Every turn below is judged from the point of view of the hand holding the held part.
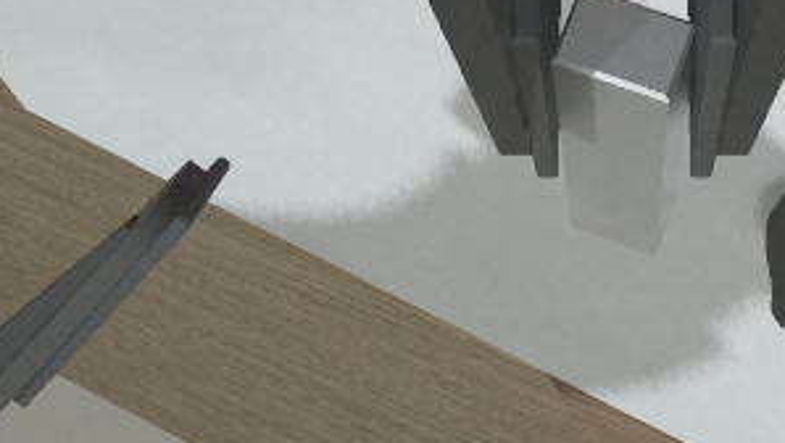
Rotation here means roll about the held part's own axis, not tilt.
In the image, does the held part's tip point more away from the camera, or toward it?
away
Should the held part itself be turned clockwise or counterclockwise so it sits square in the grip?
counterclockwise
